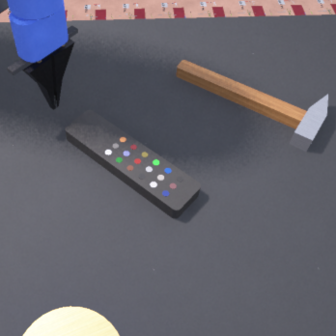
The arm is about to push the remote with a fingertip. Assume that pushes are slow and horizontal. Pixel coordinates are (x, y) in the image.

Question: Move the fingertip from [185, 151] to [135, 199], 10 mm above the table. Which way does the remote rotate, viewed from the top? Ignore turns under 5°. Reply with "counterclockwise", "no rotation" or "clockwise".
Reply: clockwise
